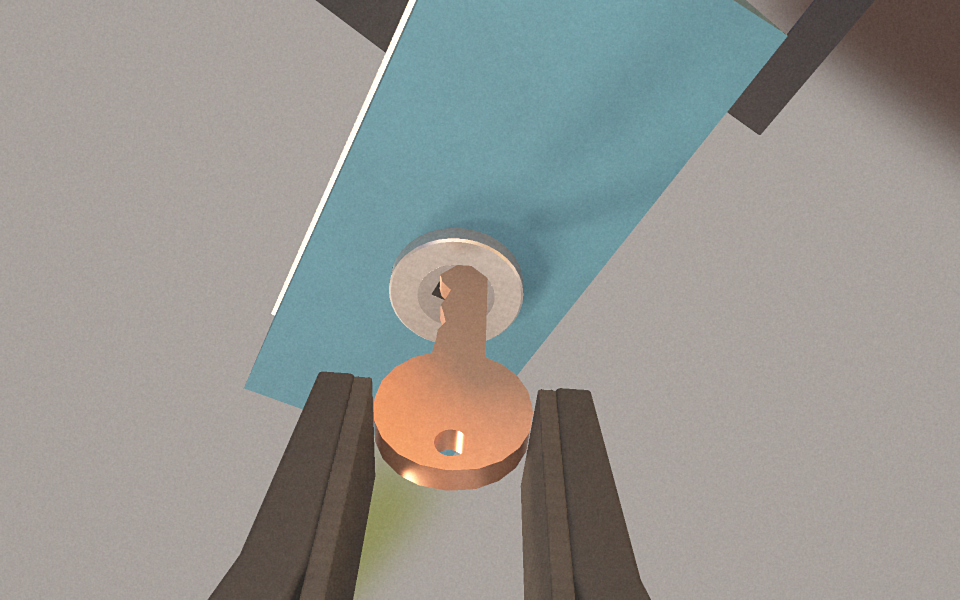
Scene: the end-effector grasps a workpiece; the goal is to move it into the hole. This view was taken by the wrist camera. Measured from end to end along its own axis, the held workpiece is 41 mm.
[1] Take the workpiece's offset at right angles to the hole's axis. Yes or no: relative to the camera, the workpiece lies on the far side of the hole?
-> No
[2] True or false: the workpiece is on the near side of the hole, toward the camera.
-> True
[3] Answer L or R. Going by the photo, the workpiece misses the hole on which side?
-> R
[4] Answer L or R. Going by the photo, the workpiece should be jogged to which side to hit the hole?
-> L
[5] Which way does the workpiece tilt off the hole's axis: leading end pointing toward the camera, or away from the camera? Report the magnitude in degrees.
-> toward, 0.4°
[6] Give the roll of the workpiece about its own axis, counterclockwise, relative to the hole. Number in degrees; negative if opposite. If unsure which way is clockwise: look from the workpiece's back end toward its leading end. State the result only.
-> 23.9
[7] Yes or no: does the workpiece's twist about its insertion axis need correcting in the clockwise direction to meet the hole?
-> Yes
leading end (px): (464, 272)
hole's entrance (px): (456, 296)
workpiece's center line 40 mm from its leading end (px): (448, 472)
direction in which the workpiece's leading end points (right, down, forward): [0.03, -0.61, 0.79]
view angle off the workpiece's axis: 35.6°
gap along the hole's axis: 4.1 mm
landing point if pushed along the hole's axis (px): (465, 258)
